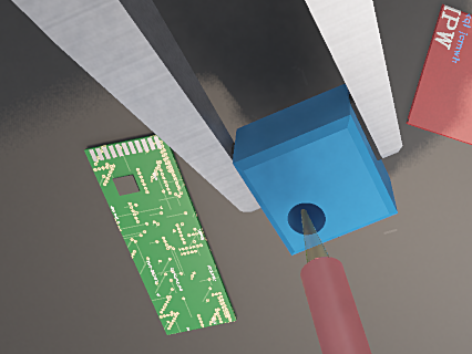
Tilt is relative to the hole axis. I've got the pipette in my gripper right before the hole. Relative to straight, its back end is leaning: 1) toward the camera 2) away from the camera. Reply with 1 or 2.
2
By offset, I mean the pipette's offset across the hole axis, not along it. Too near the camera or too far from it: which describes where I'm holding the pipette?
Too near the camera.
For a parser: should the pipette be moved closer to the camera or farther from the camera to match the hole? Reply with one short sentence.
It should be moved farther from the camera.
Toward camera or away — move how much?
6 mm away from the camera.
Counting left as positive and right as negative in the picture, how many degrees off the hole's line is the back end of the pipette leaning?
-11°
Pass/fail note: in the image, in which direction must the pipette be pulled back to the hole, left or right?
Right
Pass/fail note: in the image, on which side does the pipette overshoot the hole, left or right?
Left
